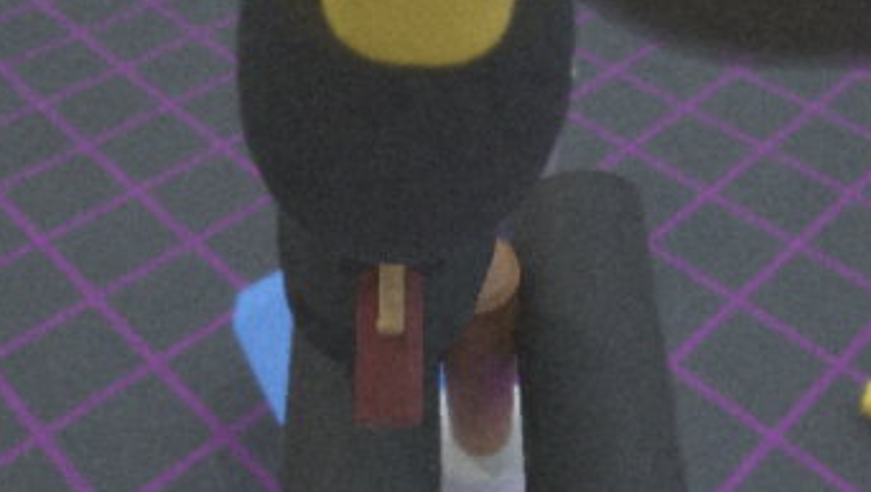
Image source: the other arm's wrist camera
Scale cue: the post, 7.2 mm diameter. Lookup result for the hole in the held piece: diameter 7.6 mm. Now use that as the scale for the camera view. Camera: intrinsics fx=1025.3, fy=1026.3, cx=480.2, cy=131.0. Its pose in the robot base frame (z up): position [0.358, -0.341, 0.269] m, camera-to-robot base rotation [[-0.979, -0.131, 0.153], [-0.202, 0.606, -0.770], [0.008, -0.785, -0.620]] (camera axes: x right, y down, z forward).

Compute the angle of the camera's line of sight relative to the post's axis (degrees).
27°
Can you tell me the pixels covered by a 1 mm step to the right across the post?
12.4
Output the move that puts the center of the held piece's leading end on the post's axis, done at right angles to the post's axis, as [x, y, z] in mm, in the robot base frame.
[-6.3, -3.8, 0.9]
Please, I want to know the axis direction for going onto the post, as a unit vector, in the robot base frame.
[0.04, -0.30, -0.95]
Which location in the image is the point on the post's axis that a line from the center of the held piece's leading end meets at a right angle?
[473, 244]
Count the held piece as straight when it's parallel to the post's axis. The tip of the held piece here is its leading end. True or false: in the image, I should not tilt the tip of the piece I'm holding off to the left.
True
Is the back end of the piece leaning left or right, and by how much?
Right, 7°
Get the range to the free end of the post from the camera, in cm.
8.3 cm
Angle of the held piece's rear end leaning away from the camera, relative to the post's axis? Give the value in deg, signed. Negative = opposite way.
-7
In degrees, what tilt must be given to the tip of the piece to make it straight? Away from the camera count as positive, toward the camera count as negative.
-7°
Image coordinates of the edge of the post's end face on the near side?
[479, 298]
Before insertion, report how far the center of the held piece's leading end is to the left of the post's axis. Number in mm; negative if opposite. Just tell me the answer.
7.2
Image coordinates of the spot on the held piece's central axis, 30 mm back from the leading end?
[404, 71]
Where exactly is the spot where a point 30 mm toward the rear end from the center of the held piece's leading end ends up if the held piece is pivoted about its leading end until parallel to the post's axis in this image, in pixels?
[329, 16]
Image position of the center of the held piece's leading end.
[382, 275]
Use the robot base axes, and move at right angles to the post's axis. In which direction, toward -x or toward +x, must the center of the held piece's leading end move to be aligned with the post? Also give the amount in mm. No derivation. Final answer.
-x, 6.3 mm
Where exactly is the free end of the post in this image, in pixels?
[474, 267]
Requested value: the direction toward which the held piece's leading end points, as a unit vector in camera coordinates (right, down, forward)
[-0.12, 0.46, 0.88]
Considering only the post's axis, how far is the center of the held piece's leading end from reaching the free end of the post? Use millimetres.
3.8 mm
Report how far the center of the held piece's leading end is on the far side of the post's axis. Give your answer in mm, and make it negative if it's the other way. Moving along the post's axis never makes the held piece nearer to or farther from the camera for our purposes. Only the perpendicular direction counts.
-1.6
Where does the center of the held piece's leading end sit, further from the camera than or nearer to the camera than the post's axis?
Nearer
